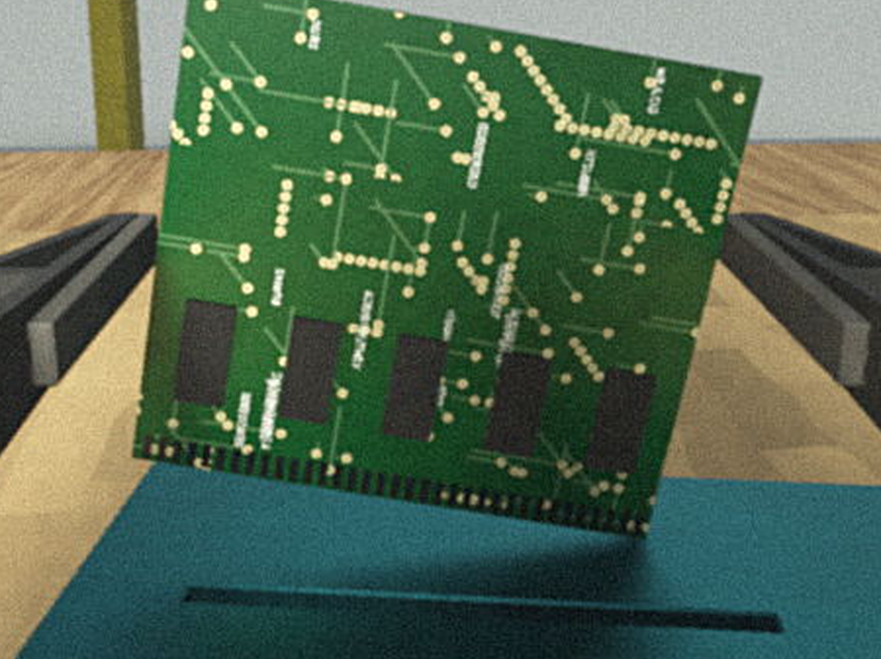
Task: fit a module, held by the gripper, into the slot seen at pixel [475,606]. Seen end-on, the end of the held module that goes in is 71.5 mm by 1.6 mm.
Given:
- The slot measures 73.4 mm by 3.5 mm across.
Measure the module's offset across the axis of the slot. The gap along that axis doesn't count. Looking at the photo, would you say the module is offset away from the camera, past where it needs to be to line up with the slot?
Yes
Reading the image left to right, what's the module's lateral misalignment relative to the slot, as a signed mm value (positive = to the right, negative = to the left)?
-11.1 mm
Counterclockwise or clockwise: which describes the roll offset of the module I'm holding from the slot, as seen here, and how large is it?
Counterclockwise, 5°.
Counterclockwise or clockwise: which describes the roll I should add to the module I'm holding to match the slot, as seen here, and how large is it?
Clockwise, 5°.
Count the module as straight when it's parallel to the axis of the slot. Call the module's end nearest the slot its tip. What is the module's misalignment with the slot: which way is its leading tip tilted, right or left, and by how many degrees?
Left, 10 degrees
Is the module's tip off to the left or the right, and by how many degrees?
The left, 10°
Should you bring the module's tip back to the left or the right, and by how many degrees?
The right, 10°
